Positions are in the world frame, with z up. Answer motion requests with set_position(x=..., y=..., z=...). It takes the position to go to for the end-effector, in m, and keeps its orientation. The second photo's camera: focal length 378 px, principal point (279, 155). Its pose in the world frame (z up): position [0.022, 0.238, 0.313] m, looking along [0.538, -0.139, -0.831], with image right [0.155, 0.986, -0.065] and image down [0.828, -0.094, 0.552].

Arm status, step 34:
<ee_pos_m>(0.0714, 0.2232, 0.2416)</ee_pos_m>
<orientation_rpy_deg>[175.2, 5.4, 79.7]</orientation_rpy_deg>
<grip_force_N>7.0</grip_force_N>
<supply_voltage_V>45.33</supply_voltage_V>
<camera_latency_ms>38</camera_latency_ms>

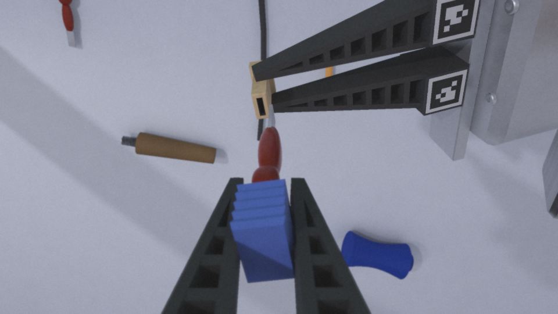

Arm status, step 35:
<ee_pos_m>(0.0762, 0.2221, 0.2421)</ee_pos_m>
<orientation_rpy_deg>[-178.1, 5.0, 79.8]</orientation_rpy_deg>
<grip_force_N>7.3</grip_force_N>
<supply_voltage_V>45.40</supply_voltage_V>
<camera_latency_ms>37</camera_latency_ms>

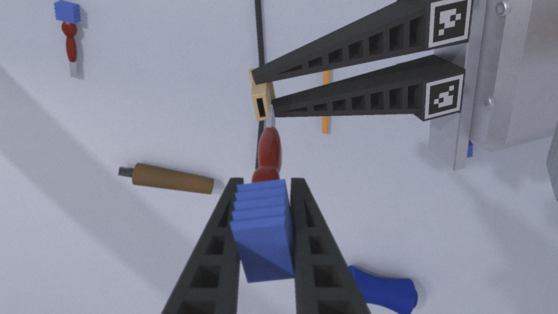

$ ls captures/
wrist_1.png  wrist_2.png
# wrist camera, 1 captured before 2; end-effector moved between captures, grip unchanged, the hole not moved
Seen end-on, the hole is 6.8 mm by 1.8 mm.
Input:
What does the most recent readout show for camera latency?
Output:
37 ms
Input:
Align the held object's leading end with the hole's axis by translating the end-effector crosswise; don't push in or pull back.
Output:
set_position(x=0.0753, y=0.2184, z=0.2424)
